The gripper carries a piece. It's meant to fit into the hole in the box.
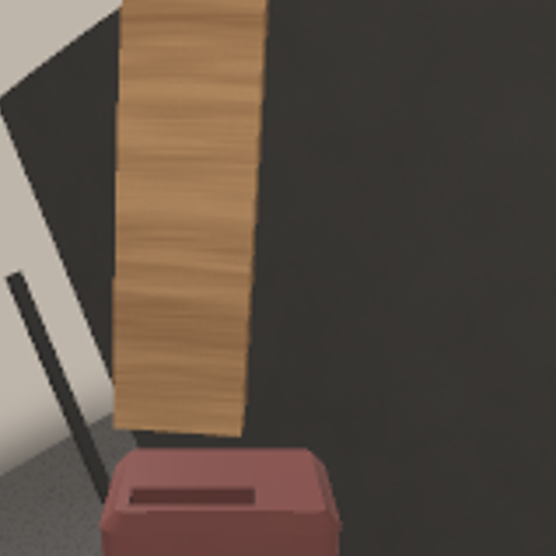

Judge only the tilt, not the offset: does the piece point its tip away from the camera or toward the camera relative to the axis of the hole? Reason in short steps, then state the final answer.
If it were straight, the piece would be seen about 70° from end-on
It's seen about 72° from end-on
Its rear end leans 72 - 70 = 2° away from the camera, so its tip points toward the camera
So: Toward
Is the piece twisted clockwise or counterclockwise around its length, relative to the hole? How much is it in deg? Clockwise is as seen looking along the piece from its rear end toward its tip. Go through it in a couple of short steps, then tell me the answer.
Across its tip, its midline runs from [118, 423] to [242, 431]
Matched to the hole, that would run from [117, 425] to [242, 429]
So it's rolled about 7° clockwise
So: Clockwise, 7°
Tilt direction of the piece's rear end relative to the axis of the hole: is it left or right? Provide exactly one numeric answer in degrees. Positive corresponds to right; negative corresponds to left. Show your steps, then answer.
Tip at [180, 426]
50 mm back along its center line: [193, 61]
If it were straight, that would be at [174, 60]
The difference has a component of 18.8 px right
At about 8.15 px/mm, that's 18.8 / 8.15 = 2.3 mm
Its rear end leans asin(2.3 / 50) = 3° that way, so its tip points left
So: 3
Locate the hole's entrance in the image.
[192, 496]
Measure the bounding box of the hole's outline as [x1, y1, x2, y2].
[128, 487, 255, 506]
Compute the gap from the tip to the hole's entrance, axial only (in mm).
11.1 mm
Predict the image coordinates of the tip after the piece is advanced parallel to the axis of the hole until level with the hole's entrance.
[181, 498]
